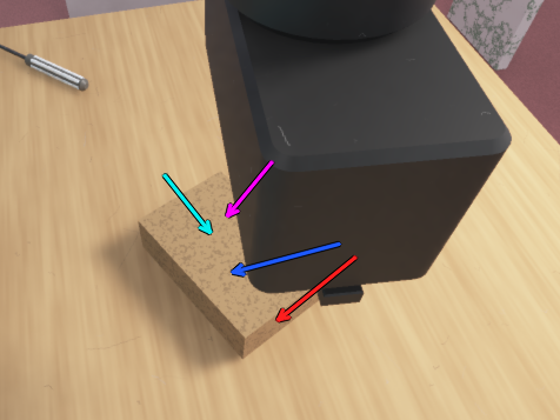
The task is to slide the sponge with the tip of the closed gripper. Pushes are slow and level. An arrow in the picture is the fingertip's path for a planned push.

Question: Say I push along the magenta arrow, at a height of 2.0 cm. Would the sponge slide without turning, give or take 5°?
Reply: No
